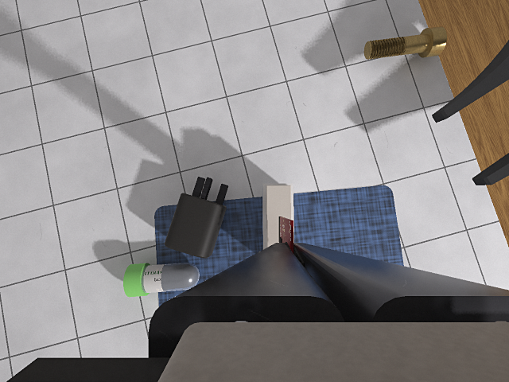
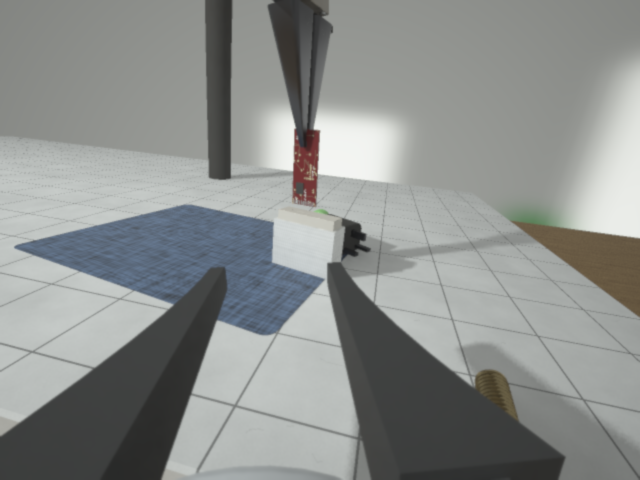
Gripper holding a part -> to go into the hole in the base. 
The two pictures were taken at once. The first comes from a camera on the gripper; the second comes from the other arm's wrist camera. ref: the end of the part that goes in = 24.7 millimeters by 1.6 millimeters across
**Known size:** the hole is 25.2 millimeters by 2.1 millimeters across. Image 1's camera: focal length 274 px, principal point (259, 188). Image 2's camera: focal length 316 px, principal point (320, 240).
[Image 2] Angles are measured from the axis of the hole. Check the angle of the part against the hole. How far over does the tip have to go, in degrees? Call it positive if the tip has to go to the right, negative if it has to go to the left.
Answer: -1.9°

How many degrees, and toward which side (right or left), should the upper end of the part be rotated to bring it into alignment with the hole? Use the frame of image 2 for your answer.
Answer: 1.9° to the right

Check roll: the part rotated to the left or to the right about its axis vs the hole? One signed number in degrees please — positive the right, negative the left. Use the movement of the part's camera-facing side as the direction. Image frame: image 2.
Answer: -0.3
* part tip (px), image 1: (281, 234)
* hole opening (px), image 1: (280, 234)
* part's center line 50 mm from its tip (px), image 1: (288, 243)
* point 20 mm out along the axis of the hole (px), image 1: (282, 235)
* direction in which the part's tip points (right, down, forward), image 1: [0.00, 0.08, 1.00]
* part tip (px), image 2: (303, 205)
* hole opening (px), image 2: (303, 212)
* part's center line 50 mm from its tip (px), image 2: (306, 148)
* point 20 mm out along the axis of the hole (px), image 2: (305, 190)
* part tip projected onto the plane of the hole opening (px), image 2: (303, 212)
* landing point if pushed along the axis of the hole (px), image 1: (280, 234)
